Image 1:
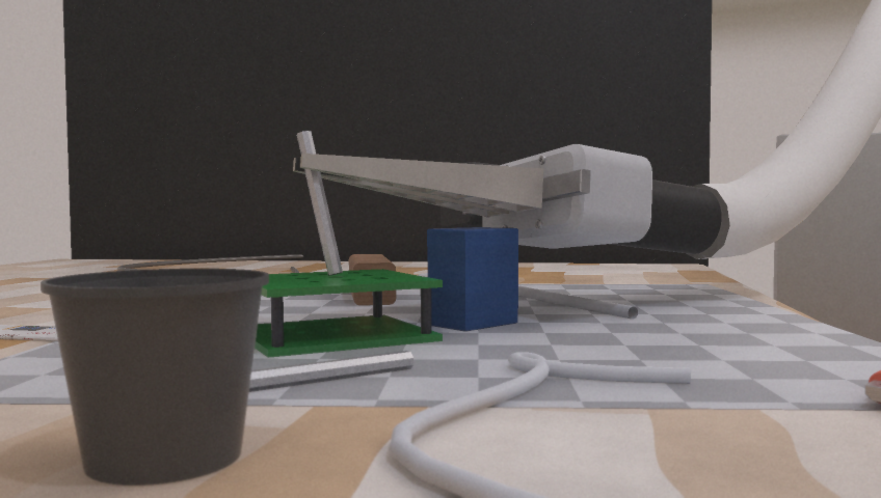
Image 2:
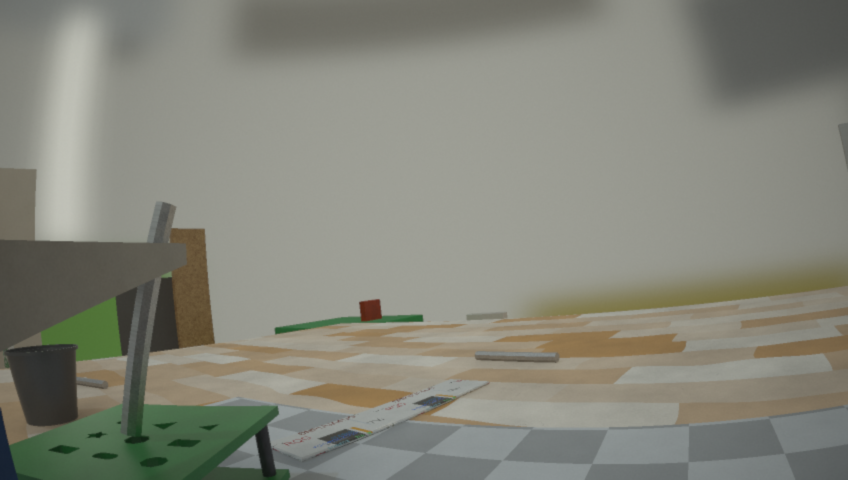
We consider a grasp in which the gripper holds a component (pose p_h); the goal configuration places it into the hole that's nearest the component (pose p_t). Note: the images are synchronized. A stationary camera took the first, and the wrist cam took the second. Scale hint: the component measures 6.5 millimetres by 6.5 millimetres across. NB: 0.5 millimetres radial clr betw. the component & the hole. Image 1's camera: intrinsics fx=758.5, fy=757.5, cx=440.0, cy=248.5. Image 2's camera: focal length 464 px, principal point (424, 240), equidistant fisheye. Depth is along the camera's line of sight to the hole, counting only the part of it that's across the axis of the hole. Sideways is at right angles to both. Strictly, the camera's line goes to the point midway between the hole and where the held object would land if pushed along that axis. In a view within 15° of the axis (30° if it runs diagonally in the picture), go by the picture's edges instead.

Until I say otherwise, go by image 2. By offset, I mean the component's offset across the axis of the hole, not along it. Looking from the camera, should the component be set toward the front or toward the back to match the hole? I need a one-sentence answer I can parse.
It should be set toward the front.

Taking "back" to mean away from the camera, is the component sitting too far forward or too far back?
too far back

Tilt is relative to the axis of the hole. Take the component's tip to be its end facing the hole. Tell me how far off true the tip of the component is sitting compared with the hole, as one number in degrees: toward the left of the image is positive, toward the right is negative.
15°

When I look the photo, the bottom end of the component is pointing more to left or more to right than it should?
left
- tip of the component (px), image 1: (335, 274)
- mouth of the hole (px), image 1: (335, 276)
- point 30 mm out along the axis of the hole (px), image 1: (334, 213)
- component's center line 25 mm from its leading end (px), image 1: (323, 222)
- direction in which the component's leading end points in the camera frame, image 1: [0.23, 0.97, -0.09]
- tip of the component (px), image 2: (131, 433)
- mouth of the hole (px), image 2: (137, 439)
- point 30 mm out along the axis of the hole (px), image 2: (120, 338)
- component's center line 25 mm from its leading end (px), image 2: (138, 351)
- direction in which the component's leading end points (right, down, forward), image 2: [-0.13, 0.97, -0.21]
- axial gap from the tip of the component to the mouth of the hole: 2 mm
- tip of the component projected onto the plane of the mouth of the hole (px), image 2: (132, 438)
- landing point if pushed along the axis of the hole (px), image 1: (335, 277)
